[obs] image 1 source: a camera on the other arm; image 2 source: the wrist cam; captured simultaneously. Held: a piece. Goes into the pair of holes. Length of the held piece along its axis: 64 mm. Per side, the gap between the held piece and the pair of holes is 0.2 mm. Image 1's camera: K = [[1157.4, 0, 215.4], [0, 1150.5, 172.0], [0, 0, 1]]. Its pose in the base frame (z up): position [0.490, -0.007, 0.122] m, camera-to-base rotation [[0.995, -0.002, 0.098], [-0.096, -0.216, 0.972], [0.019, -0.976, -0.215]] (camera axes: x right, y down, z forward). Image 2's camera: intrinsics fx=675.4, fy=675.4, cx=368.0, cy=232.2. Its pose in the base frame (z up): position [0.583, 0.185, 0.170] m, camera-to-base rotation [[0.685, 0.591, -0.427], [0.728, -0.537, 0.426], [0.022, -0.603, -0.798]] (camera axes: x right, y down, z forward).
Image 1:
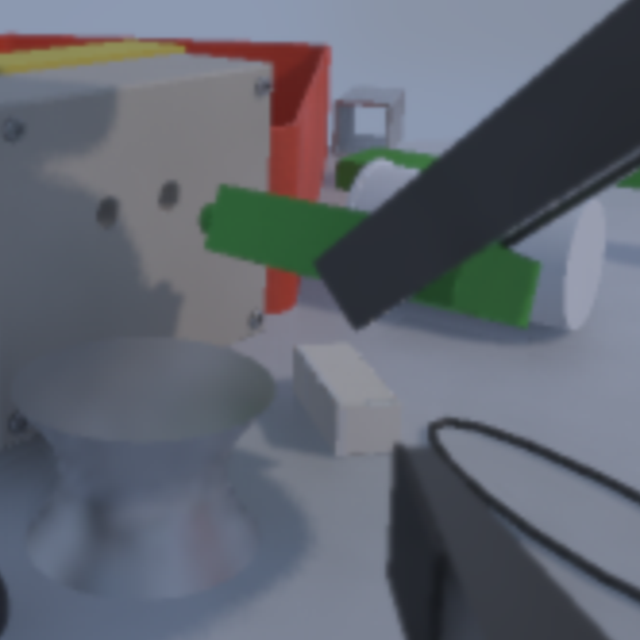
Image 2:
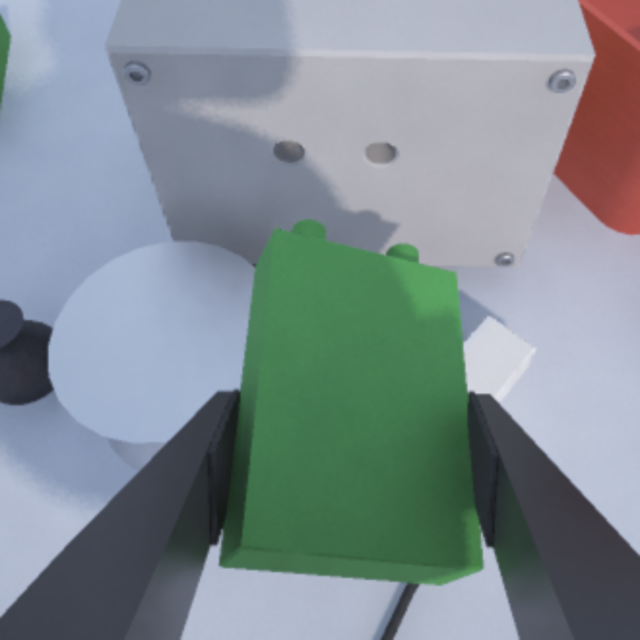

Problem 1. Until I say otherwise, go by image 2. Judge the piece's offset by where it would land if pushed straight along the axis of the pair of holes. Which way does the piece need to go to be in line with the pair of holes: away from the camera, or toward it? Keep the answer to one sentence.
It needs to go toward the camera.
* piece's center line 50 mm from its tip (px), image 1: (433, 269)
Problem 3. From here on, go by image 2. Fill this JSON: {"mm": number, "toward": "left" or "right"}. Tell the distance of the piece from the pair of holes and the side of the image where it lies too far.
{"mm": 5.4, "toward": "right"}
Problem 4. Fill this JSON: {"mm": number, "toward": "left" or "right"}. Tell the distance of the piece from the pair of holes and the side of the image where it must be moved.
{"mm": 5.4, "toward": "left"}
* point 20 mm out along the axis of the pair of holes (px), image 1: (208, 220)
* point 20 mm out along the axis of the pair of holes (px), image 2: (332, 222)
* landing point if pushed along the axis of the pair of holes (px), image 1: (155, 209)
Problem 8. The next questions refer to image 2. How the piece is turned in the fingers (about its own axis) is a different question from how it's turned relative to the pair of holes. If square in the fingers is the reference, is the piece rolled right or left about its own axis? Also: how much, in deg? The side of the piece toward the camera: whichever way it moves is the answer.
right, 21 degrees
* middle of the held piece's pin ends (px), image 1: (233, 226)
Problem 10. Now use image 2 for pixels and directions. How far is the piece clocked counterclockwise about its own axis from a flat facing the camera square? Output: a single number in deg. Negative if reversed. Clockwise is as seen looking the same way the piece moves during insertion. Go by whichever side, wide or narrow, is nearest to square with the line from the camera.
-21
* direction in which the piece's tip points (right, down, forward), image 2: [0.00, -0.80, 0.60]
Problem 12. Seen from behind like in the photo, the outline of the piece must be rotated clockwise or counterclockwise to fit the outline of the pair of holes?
counterclockwise
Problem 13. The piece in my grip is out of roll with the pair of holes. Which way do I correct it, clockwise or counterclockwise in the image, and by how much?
Counterclockwise, by 21°.
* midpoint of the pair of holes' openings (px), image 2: (334, 154)
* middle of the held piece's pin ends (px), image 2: (356, 239)
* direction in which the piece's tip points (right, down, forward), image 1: [-0.79, -0.15, 0.59]
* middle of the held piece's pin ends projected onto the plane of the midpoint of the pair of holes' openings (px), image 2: (358, 160)
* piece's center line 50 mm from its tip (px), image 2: (353, 476)
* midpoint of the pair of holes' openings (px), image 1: (140, 205)
